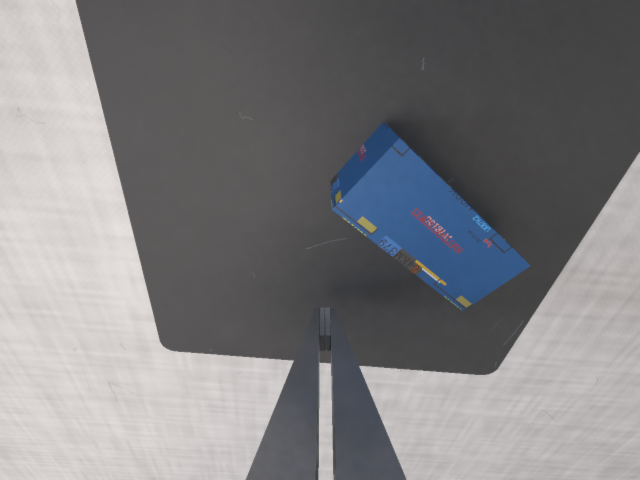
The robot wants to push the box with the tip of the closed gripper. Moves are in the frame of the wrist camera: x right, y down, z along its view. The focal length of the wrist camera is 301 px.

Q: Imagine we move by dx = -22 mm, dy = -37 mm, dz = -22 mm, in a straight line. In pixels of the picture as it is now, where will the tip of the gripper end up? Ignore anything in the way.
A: (269, 233)

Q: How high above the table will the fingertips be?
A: 16 mm

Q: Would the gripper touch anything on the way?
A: No

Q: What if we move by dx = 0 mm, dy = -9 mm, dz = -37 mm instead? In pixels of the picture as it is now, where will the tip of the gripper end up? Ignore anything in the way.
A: (326, 316)
